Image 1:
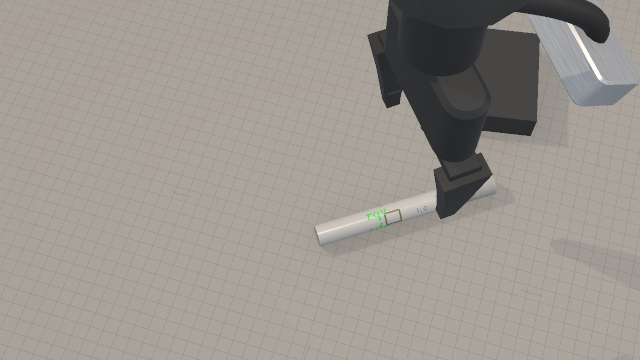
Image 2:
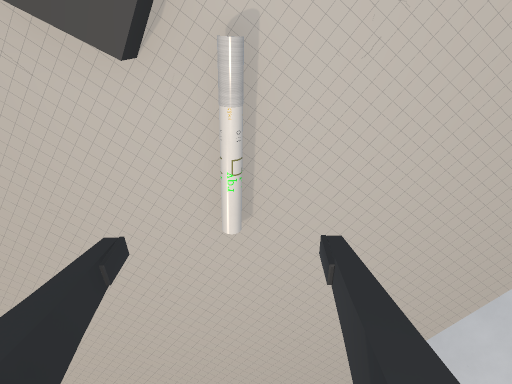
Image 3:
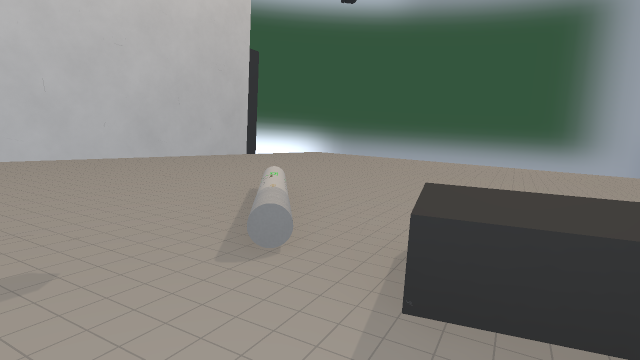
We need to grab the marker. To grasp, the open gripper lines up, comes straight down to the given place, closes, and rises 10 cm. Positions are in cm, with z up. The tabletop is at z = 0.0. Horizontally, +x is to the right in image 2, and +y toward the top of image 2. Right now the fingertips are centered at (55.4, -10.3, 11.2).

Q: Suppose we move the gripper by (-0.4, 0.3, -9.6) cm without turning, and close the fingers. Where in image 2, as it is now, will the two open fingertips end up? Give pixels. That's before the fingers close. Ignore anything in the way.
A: (177, 153) and (290, 151)

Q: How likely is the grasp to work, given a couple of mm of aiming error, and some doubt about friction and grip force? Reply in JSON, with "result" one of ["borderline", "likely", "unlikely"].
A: {"result": "unlikely"}
